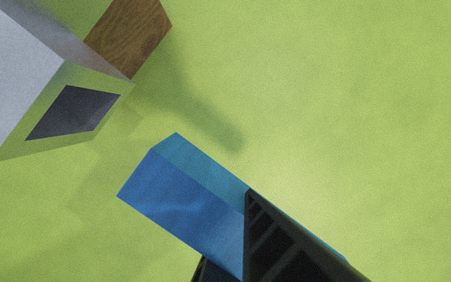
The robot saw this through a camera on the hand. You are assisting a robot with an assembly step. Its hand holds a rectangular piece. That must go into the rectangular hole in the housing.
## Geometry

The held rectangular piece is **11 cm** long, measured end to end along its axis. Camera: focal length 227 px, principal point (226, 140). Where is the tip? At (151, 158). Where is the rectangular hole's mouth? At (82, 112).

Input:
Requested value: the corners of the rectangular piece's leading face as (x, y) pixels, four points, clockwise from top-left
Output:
(150, 148), (175, 131), (151, 164), (115, 196)
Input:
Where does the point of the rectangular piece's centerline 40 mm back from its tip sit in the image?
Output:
(229, 214)
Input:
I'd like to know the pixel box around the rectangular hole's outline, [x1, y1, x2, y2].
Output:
[23, 84, 121, 141]
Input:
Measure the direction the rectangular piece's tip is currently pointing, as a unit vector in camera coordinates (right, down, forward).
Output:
[-0.79, -0.60, -0.11]
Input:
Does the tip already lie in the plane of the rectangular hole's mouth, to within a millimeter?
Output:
no
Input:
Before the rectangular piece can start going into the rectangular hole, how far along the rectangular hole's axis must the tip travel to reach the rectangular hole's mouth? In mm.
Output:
28.9 mm
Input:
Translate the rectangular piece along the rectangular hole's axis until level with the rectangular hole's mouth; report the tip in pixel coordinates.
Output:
(91, 111)
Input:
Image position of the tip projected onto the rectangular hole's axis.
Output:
(146, 161)
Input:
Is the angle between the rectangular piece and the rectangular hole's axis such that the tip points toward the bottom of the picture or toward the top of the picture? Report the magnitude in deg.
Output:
down, 1.9°
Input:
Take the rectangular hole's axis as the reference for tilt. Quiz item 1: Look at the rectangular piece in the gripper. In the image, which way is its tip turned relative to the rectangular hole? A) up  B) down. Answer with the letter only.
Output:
B
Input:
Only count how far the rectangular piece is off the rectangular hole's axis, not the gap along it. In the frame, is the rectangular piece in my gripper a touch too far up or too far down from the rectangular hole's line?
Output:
up
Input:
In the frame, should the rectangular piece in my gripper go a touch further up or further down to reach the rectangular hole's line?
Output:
down
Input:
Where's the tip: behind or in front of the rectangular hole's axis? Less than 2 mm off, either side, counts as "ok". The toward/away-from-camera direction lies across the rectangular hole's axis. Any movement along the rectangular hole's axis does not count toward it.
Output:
behind
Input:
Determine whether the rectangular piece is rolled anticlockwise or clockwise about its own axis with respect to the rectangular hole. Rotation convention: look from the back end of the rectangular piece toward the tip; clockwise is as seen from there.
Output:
anticlockwise
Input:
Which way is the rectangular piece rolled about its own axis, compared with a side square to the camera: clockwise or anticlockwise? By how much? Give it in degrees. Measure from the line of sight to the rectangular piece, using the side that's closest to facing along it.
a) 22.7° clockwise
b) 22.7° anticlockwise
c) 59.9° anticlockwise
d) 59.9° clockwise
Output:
b
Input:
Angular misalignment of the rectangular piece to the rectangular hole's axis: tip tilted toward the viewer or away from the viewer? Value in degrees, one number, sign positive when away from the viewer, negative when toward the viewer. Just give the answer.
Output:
0.7
